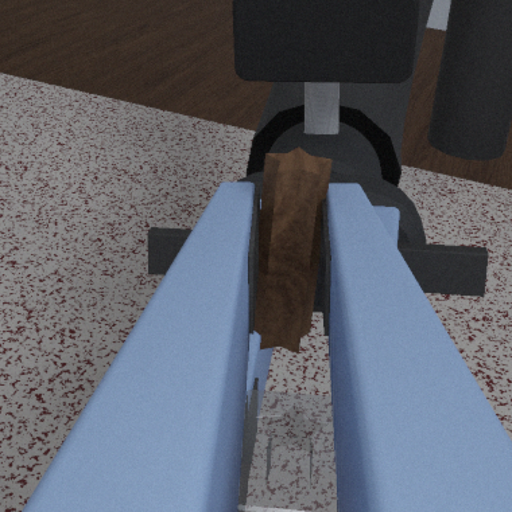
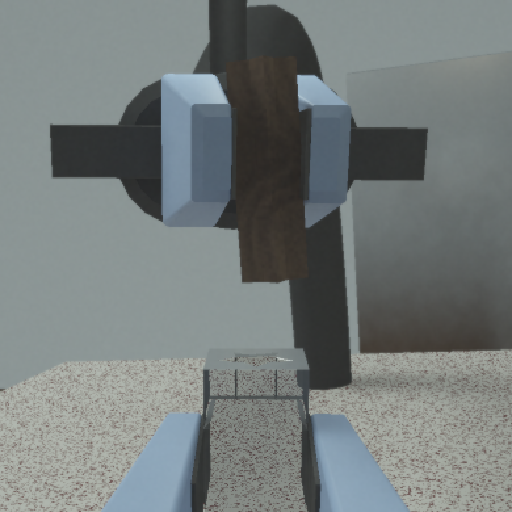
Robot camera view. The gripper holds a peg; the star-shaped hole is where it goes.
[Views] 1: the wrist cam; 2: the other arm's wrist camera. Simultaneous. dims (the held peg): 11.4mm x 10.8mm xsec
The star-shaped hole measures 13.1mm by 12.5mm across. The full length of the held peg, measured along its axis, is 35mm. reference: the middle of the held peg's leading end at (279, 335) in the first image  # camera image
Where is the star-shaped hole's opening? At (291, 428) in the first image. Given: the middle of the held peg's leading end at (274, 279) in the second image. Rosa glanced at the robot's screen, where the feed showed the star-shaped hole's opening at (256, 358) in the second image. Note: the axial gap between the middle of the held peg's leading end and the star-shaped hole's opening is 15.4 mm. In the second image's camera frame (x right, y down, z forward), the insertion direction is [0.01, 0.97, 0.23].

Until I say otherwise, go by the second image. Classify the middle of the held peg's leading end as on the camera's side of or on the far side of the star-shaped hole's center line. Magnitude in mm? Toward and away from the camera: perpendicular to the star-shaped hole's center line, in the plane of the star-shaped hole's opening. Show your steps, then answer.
The second image: leading end at (274, 279), star-shaped hole at (256, 358)
The first image: leading end at (279, 335), star-shaped hole at (291, 428)
Let g be the gap along the axis, d the offset away from the second image's camera, and s the offset to the right in the second image
s ≈ 3.1 mm
In the second image it looks 13.7 mm out along the axis: 0.98 g + 0.2 d = 13.7
In the first image it looks 16.0 mm out along the axis: 0.74 g - 0.67 d + 0.04 s = 16.0
Solving: g = 15.4 mm, d = -6.7 mm
Answer: 6.7 mm to the camera's side
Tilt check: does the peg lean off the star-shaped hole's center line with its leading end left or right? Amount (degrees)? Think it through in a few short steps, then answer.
Leading end at (274, 279)
30 mm back along its center line: (262, 96)
If it were straight, that would be at (275, 95)
The difference has a component of 13.6 px left
At about 6.11 px/mm, that's 13.6 / 6.11 = 2.2 mm
Its tail end leans asin(2.2 / 30) = 4° that way, so its leading end points right
Answer: 4° right
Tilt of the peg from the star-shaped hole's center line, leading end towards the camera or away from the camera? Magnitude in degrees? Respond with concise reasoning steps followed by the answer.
Leading end at (274, 279)
30 mm back along its center line: (262, 96)
If it were straight, that would be at (275, 95)
The difference has a component of 0.4 px towards the camera
At about 0.71 px/mm, that's 0.4 / 0.71 = 0.6 mm
Its tail end leans asin(0.6 / 30) = 1° that way, so its leading end points away from the camera
Answer: 1° away
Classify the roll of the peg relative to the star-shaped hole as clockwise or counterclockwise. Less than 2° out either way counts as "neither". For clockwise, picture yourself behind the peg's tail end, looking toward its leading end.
Counterclockwise
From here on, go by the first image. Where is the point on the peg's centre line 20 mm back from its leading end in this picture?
(290, 240)
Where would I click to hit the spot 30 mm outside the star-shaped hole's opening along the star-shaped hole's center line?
(295, 289)
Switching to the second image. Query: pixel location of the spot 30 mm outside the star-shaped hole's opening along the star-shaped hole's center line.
(256, 192)
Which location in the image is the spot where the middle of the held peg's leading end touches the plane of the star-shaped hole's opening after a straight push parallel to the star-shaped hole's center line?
(273, 366)
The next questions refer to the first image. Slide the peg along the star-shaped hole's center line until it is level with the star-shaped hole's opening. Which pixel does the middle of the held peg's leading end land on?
(278, 401)
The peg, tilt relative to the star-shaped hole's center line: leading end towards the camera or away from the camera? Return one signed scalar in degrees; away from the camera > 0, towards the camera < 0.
-1
